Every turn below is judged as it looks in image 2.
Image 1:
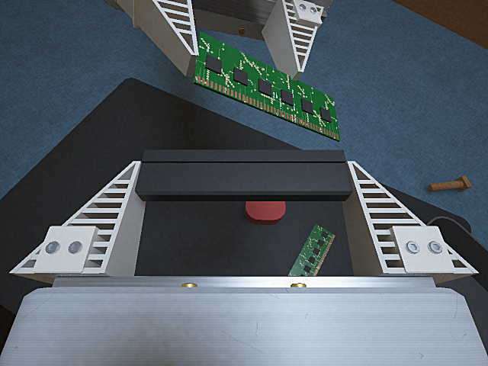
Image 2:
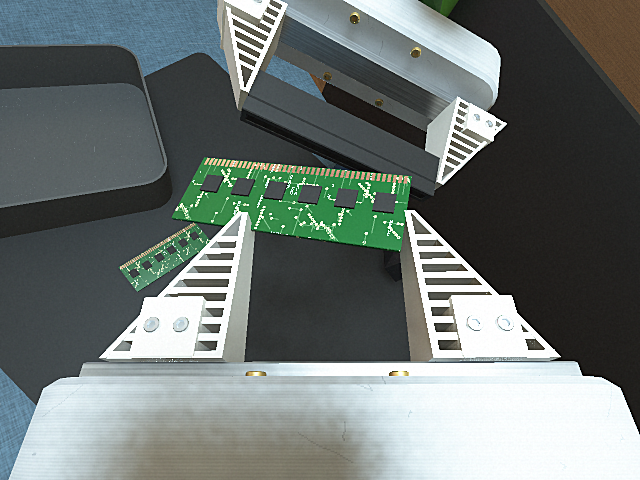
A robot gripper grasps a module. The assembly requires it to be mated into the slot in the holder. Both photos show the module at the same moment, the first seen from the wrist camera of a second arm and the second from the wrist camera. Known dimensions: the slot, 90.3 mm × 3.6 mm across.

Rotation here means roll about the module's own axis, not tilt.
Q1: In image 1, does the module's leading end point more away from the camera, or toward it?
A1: Toward

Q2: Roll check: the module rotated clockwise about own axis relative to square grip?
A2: No

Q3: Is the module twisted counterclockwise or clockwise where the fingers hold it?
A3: Counterclockwise

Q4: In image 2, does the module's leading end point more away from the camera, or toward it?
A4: Away
